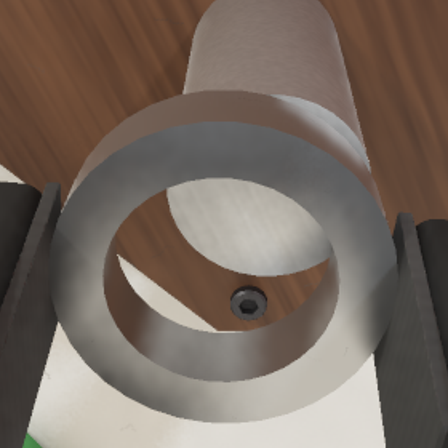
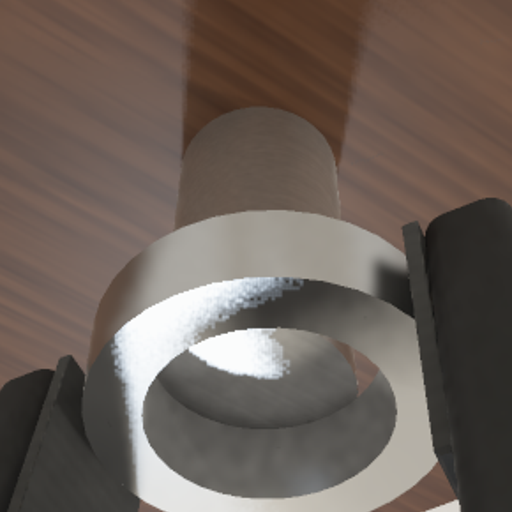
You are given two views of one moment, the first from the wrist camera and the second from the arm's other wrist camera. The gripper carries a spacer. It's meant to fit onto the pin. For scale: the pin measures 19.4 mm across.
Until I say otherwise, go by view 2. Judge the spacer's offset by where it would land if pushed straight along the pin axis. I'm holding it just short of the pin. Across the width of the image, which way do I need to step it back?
To the left.

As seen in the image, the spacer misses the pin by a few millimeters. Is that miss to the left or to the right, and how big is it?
To the right, 1 mm

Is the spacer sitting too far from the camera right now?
No

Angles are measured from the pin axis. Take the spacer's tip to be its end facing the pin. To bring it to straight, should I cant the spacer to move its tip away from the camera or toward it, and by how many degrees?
Tip away from the camera, 2.5°
